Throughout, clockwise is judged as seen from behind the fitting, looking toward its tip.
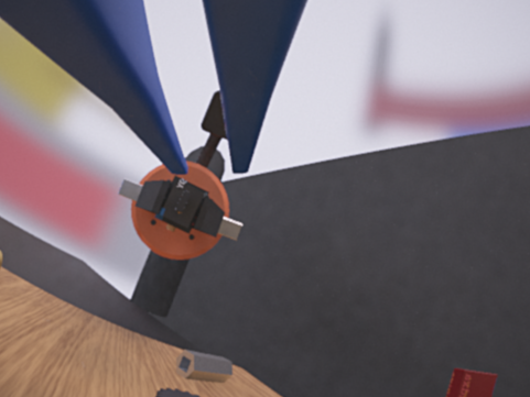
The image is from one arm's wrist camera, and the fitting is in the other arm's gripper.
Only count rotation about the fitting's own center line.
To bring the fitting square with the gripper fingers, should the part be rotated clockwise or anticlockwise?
clockwise
